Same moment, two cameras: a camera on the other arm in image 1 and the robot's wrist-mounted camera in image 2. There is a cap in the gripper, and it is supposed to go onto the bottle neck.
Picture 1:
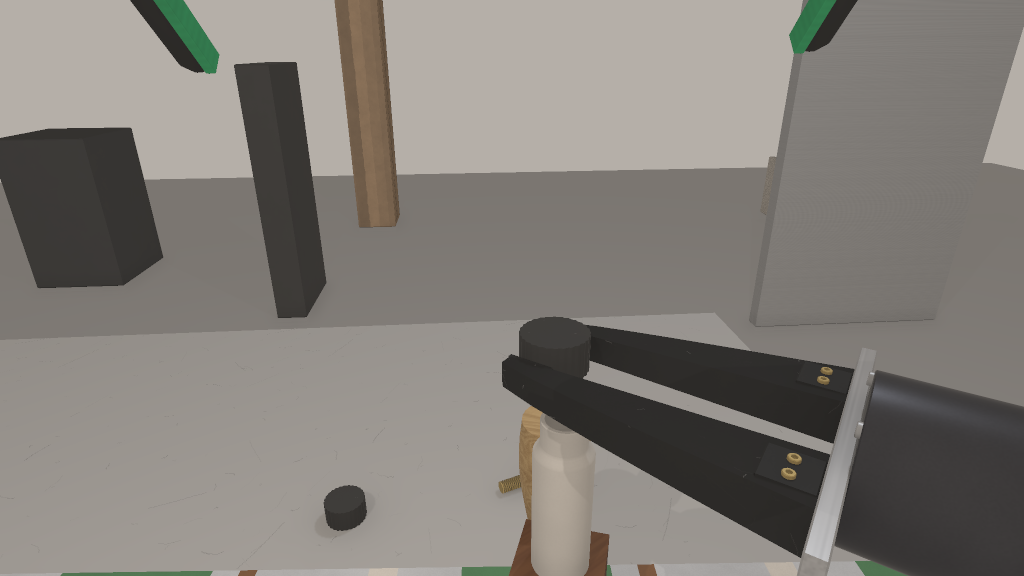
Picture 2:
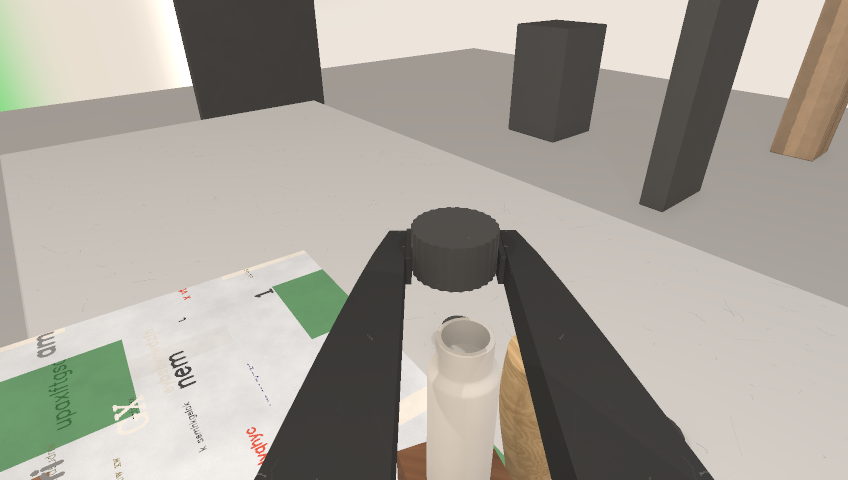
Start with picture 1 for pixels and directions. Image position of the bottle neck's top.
(565, 419)
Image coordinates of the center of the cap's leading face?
(554, 366)
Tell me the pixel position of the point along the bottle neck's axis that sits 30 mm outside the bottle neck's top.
(567, 360)
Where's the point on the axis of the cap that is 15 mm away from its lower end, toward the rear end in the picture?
(554, 335)
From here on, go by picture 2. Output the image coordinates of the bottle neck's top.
(465, 335)
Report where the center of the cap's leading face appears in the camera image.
(453, 267)
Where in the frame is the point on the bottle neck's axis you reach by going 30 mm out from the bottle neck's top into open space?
(469, 269)
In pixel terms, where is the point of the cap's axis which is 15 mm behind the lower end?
(455, 230)
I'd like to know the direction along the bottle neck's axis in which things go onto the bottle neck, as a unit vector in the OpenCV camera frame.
[0.00, 0.87, 0.50]
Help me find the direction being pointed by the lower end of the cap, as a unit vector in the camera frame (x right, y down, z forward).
[0.00, 0.87, 0.50]
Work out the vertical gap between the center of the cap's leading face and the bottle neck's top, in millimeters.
28.4 mm
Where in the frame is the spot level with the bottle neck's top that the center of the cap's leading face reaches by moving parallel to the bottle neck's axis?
(451, 329)
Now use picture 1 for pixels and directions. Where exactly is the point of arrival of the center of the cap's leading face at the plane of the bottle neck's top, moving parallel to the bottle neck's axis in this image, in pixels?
(552, 422)
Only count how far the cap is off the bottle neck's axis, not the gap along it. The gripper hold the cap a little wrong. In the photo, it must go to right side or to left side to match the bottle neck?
Right side
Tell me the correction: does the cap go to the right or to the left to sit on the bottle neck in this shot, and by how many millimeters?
To the right, 5.6 millimeters
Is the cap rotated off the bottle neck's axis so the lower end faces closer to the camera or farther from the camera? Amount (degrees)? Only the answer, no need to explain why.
0°
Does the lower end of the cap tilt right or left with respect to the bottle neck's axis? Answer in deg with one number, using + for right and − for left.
0
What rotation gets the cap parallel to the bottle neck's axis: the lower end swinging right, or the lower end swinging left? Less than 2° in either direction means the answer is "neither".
neither
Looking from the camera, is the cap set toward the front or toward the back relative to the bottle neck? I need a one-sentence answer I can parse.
It is set toward the front.
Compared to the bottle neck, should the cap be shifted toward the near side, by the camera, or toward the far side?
Toward the far side, 2.7 mm.
